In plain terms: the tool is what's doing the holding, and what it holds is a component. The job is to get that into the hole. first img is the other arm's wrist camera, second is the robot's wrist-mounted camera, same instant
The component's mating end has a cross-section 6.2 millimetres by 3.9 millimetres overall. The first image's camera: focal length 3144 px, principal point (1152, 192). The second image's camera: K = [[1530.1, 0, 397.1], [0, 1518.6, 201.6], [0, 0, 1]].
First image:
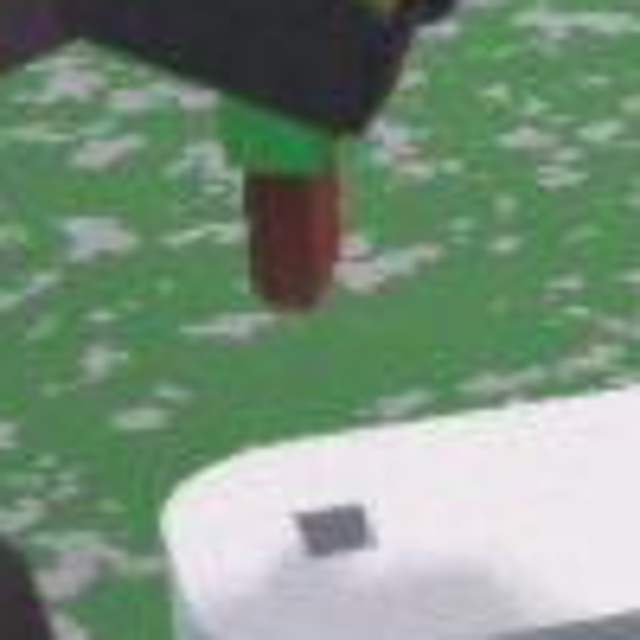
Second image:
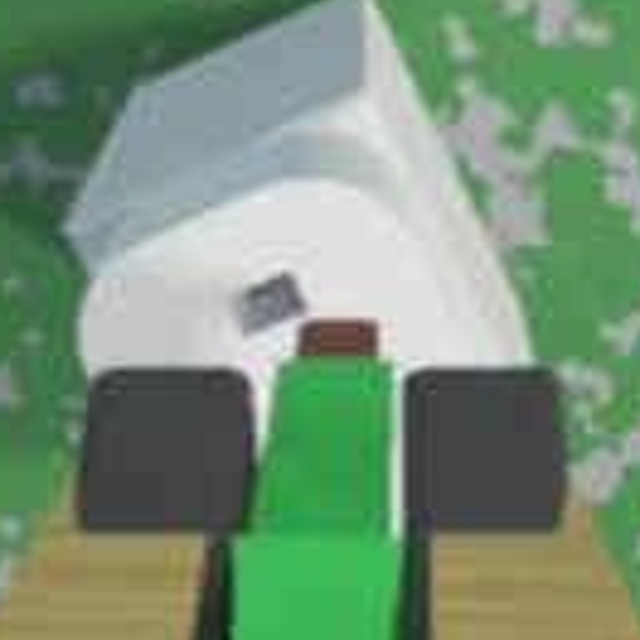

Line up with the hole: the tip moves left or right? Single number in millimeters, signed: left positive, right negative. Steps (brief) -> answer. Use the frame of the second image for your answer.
Tip at (340, 332), hole at (266, 305)
Gap along the axis ≈ 12.5 mm
Pushed straight in, it lands at (342, 272)
Its miss has a component of 72.4 px right
Scale that way ≈ 11.77 px/mm
Offset = 72.4 / 11.77 = 6.2 mm
So: 6.2

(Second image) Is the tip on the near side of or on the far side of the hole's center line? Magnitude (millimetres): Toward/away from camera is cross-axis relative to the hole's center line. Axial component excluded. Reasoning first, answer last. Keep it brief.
The second image: tip at (340, 332), hole at (266, 305)
The first image: tip at (299, 298), hole at (336, 530)
Let g be the gap along the axis, d the offset away from the second image's camera, and s the offset to the right in the second image
s ≈ 6.2 mm
In the second image it looks 1.3 mm out along the axis: 0.4 g + 0.92 d - 0.05 s = 1.3
In the first image it looks 14.4 mm out along the axis: 0.9 g - 0.17 d + 0.4 s = 14.4
Solving: g = 12.5 mm, d = -3.7 mm
So: near side, 3.7 mm

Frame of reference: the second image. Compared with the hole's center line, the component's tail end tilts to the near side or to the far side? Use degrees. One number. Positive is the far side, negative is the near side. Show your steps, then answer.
If it were straight, the component would be seen about 24° from end-on
It's seen about 26° from end-on
Its tail end leans 26 - 24 = 2° to the far side, so its tip points to the near side
So: 2

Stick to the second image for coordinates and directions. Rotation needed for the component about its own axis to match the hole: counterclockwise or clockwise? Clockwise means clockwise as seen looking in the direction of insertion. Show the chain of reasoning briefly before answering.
Across its tip, its midline runs from (314, 332) to (366, 332)
Matched to the hole, that would run from (317, 342) to (364, 322)
So it's rolled about 25° clockwise
So: counterclockwise
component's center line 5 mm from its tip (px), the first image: (294, 222)
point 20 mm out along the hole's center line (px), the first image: (309, 223)
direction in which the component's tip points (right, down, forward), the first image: [-0.04, 0.93, 0.38]
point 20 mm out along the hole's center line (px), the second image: (251, 412)
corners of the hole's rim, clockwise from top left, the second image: (220, 299), (290, 268), (312, 310), (243, 340)
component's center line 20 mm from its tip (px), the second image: (330, 464)
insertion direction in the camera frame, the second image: [-0.03, -0.33, 0.94]
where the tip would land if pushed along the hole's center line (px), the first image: (315, 482)

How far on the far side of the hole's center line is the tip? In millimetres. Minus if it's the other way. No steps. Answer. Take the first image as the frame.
7.1

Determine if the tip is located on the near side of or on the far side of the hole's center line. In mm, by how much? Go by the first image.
far side, 7.1 mm
